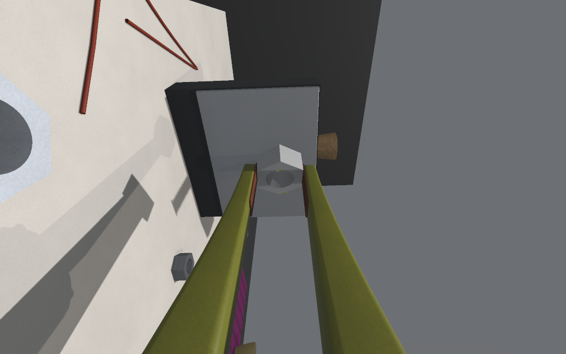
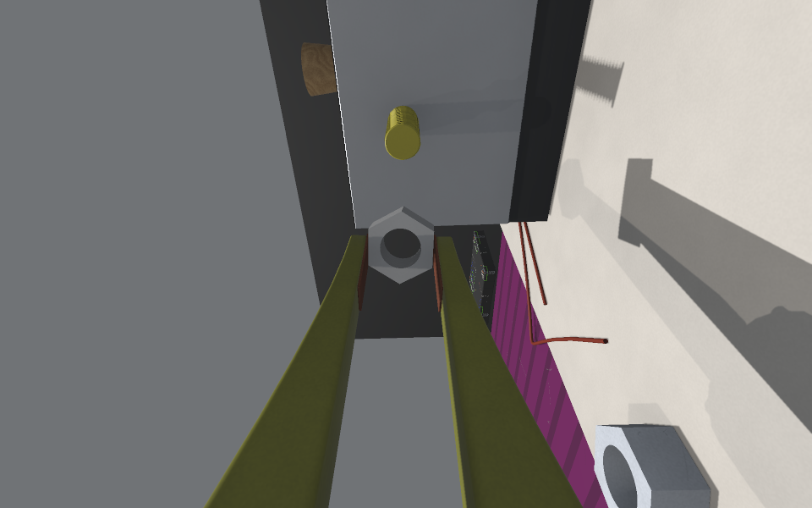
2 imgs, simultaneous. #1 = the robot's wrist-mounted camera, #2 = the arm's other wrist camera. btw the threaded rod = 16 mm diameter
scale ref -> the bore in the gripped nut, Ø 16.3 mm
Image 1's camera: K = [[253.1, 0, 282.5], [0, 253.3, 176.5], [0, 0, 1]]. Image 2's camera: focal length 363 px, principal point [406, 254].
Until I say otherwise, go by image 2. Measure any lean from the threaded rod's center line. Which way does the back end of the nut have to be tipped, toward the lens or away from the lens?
Away from the lens
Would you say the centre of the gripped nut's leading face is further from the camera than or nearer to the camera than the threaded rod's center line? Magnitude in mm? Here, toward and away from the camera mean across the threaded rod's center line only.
35 mm further
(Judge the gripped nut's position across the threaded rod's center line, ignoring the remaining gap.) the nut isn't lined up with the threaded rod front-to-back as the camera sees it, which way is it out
back, away from the camera
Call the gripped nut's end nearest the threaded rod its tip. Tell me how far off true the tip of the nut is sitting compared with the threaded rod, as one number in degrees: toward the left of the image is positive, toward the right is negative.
-4°
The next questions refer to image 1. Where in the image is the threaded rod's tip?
[279, 186]
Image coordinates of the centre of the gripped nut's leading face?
[278, 162]
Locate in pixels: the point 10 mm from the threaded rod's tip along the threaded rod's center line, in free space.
[279, 194]
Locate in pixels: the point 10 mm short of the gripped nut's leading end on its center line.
[279, 174]
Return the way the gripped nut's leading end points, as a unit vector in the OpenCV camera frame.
[-0.06, -0.77, 0.64]
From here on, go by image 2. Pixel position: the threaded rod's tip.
[402, 142]
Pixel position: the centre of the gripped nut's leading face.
[402, 240]
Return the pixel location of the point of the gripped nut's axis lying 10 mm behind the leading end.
[401, 246]
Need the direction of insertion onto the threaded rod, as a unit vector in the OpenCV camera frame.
[0.00, -0.55, 0.84]
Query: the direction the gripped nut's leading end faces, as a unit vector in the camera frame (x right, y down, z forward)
[0.06, -0.28, 0.96]
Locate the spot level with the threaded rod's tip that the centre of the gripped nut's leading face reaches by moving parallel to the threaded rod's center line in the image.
[403, 215]
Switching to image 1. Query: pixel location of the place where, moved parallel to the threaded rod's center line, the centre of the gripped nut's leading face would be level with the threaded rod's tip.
[279, 145]
